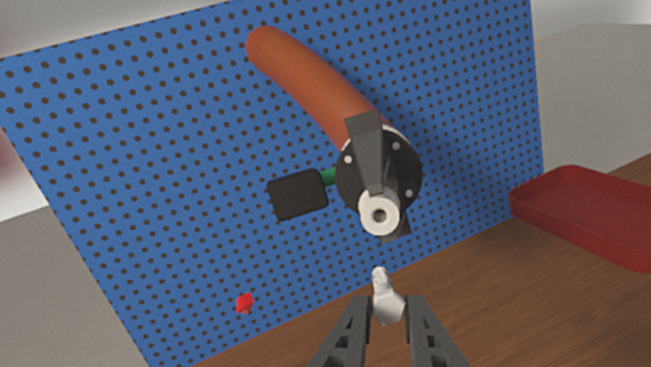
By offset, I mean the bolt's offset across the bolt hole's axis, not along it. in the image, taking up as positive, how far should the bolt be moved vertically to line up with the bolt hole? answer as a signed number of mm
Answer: +12.9 mm

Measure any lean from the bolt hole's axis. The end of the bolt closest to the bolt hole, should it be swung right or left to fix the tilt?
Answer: It should be swung right.

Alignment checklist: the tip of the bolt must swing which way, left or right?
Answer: right

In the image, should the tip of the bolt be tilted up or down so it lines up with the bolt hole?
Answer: up

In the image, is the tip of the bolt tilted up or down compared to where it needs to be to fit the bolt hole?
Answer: down
